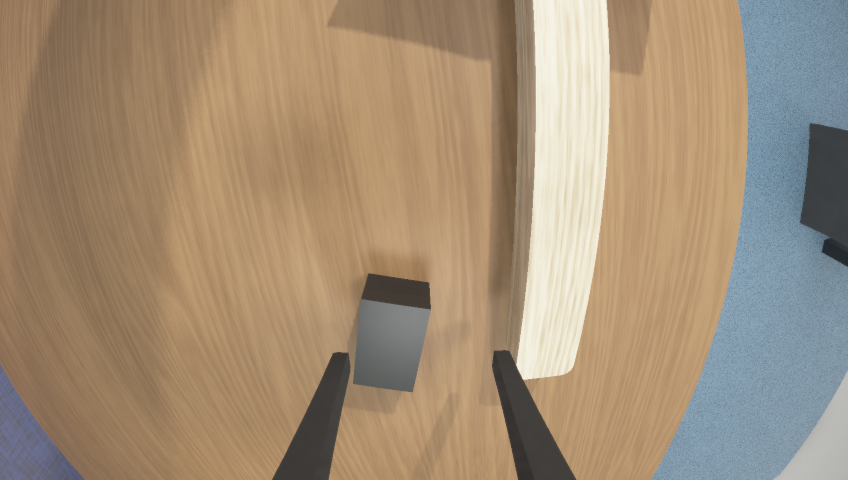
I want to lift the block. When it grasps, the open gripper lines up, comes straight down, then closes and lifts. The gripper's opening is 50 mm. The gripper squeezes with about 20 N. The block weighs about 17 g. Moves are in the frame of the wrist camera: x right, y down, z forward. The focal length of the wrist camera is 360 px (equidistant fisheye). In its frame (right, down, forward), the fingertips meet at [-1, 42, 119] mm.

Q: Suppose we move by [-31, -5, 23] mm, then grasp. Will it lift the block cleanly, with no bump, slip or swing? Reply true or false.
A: false

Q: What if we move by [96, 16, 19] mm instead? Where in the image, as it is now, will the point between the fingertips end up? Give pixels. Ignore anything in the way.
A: [632, 365]

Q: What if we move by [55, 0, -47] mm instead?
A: [638, 405]
